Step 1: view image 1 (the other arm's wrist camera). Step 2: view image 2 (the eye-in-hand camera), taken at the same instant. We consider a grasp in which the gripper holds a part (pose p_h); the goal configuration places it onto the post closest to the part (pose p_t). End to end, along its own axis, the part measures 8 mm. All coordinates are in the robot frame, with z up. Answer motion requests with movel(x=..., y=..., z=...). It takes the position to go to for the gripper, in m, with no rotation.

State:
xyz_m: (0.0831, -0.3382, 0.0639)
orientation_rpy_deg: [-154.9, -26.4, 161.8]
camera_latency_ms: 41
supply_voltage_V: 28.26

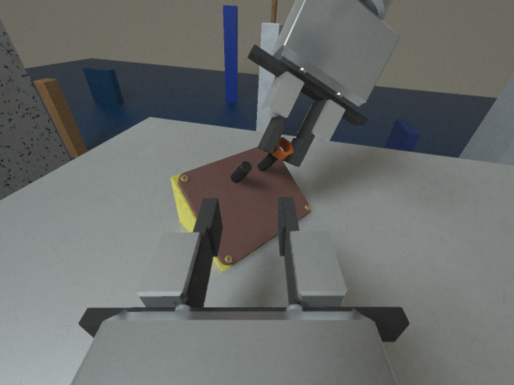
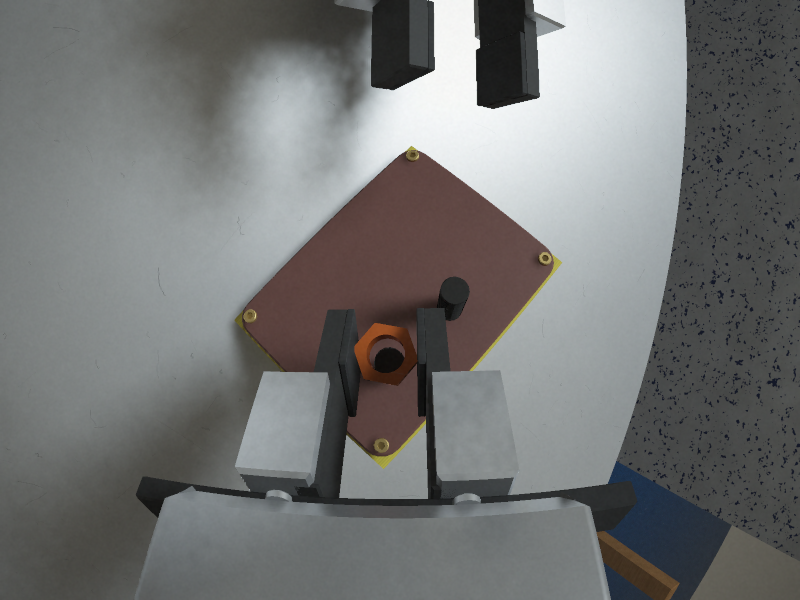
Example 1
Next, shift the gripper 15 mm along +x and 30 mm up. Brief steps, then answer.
Now at (0.0831, -0.3382, 0.0639)
Move by (0.0150, 0.0000, 0.0300)
x: 0.0831 + 0.0150 = 0.0981
y: -0.3382 + 0.0000 = -0.3382
z: 0.0639 + 0.0300 = 0.0939
Final answer: movel(x=0.0981, y=-0.3382, z=0.0939)
